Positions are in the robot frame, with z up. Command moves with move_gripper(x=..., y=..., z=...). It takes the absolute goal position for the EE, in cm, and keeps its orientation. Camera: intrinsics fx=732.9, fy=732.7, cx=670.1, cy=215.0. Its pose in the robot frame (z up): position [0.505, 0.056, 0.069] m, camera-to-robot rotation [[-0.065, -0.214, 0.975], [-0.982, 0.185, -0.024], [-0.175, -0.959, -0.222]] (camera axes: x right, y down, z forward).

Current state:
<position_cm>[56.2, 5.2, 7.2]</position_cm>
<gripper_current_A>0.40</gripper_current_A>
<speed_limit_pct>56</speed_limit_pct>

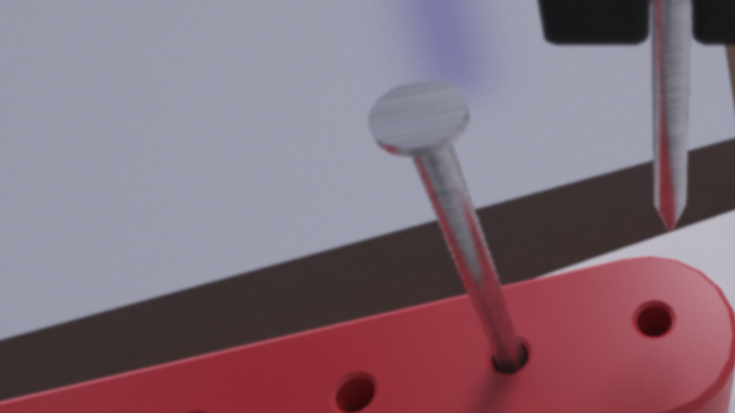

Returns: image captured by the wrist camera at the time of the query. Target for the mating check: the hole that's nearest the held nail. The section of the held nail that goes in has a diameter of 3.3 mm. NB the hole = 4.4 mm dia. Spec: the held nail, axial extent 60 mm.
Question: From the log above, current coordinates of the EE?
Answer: [56.2, 5.2, 7.2]
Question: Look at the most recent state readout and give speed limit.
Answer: 56%
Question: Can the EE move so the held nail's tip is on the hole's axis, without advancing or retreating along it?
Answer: move_gripper(x=55.9, y=5.4, z=7.0)
